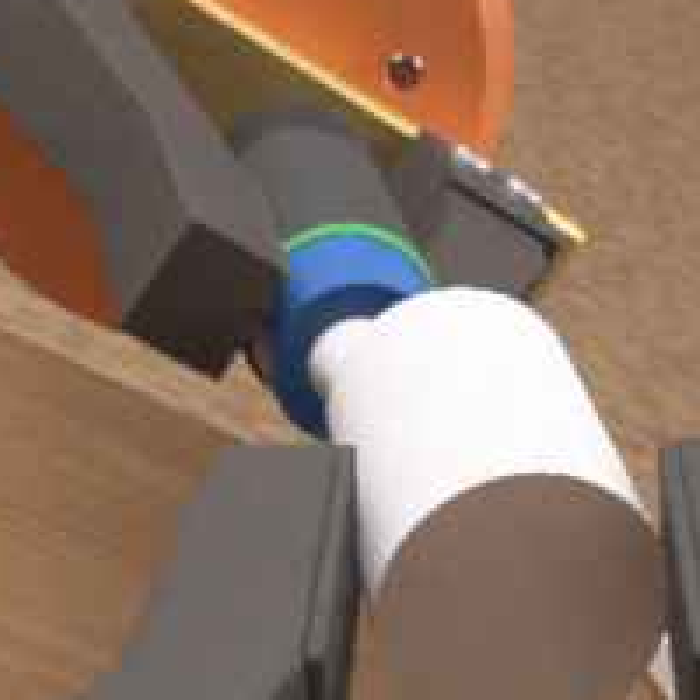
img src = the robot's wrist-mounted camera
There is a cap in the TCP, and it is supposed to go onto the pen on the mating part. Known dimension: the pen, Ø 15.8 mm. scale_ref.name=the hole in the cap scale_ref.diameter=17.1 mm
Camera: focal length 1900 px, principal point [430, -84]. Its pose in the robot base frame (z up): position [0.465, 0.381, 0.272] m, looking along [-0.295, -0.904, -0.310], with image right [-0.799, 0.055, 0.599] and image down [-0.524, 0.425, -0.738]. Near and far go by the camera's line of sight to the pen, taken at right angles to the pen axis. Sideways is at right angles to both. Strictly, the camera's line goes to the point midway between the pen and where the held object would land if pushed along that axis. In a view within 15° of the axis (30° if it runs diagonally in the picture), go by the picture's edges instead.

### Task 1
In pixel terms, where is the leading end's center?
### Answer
[451, 403]
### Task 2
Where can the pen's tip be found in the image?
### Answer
[368, 395]
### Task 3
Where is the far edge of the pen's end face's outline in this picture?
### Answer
[379, 420]
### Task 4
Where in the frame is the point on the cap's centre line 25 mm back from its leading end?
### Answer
[515, 583]
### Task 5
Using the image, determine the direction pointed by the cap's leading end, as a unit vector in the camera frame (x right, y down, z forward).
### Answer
[-0.16, -0.22, 0.96]
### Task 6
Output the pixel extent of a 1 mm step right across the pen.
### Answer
12.8
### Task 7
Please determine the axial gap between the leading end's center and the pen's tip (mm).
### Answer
2.7 mm
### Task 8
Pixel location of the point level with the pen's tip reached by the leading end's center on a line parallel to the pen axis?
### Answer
[444, 387]
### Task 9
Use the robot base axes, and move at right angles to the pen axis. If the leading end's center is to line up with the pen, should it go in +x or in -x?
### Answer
+x
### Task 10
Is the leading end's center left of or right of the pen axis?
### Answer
Right
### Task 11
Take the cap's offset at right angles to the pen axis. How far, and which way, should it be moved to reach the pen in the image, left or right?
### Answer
5.6 mm left
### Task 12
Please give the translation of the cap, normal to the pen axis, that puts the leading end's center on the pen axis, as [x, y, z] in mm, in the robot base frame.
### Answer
[4.9, 0.9, -3.4]
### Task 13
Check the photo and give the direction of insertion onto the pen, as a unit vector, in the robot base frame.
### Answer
[-0.01, -0.96, -0.27]
